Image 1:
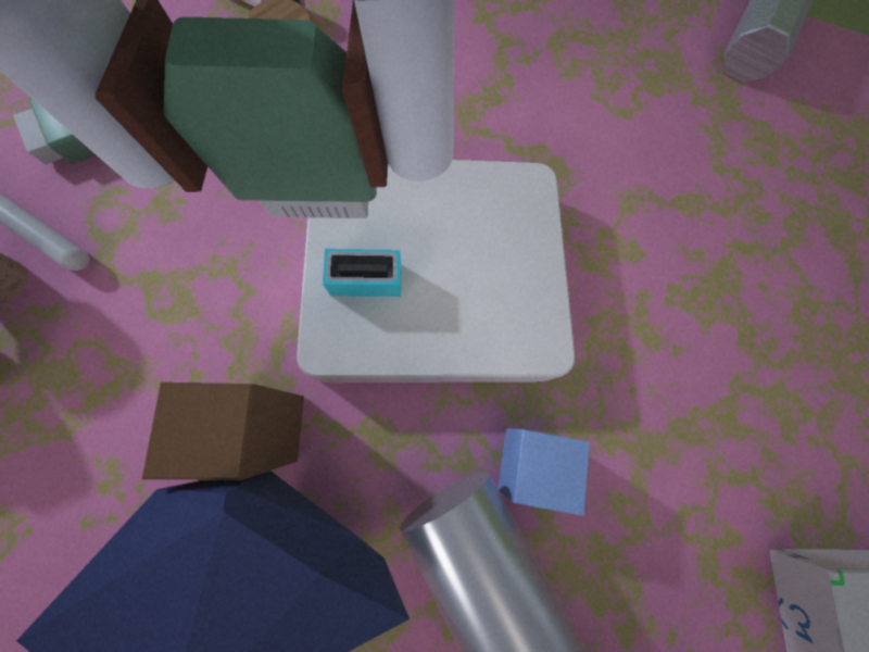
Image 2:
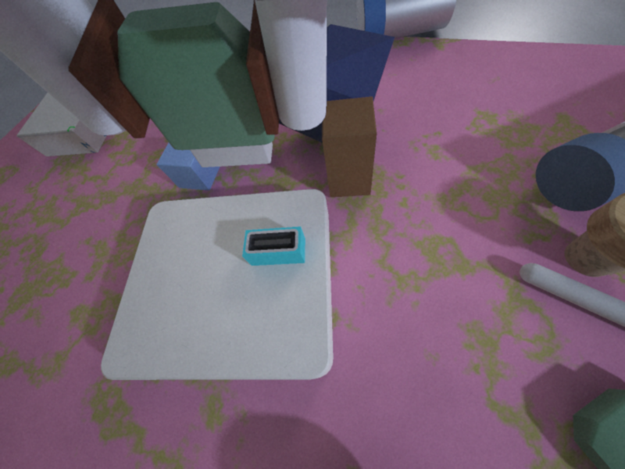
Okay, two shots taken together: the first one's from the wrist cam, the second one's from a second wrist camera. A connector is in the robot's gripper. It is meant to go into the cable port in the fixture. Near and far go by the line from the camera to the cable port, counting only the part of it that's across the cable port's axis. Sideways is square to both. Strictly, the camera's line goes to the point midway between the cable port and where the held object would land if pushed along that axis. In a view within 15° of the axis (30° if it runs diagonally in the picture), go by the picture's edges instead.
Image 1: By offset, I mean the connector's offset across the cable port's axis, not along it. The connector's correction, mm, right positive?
4 mm
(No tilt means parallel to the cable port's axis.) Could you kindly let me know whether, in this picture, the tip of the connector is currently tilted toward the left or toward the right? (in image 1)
The tip is tilted toward the right.
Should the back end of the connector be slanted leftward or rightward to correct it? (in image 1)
It should be slanted rightward.
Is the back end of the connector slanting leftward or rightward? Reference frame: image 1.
It slants leftward.
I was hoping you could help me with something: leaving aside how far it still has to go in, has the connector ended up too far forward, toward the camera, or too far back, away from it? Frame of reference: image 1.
forward
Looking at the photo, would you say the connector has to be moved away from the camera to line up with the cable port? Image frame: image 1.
Yes
